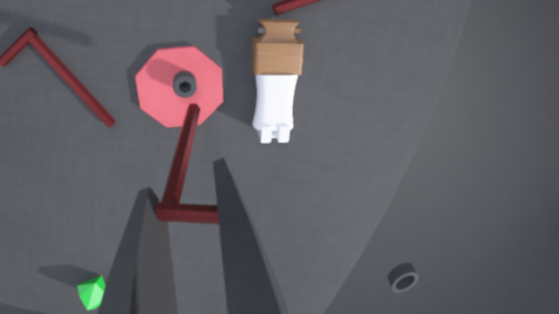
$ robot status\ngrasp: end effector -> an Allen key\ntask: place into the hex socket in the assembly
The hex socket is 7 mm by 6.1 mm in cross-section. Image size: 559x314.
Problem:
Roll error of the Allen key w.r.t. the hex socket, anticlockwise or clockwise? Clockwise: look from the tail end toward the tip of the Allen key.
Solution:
clockwise
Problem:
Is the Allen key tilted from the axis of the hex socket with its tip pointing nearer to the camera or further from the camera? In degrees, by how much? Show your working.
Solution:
Tip at (193, 108)
50 mm back along its center line: (177, 173)
If it were straight, that would be at (199, 165)
The difference has a component of 8.1 px further from the camera
At about 2.18 px/mm, that's 8.1 / 2.18 = 3.7 mm
Its tail end leans asin(3.7 / 50) = 4° that way, so its tip points nearer to the camera
So: nearer, 4 degrees
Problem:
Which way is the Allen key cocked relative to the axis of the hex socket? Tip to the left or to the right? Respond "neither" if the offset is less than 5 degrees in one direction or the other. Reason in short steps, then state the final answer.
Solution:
Tip at (193, 108)
50 mm back along its center line: (177, 173)
If it were straight, that would be at (199, 165)
The difference has a component of 23.0 px to the left
At about 2.64 px/mm, that's 23.0 / 2.64 = 8.7 mm
Its tail end leans asin(8.7 / 50) = 10° that way, so its tip points to the right
So: right
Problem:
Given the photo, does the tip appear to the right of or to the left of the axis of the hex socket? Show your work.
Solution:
Tip at (193, 108), hex socket at (185, 87)
Gap along the axis ≈ 20.0 mm
Pushed straight in, it lands at (192, 92)
Its miss has a component of 6.6 px to the right
Scale that way ≈ 1.89 px/mm
Offset = 6.6 / 1.89 = 3.5 mm
So: right
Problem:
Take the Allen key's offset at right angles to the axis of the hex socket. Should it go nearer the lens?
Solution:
Yes
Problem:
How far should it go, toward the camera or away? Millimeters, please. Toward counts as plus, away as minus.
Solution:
+3.3 mm
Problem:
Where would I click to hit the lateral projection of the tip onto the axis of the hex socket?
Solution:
(186, 102)
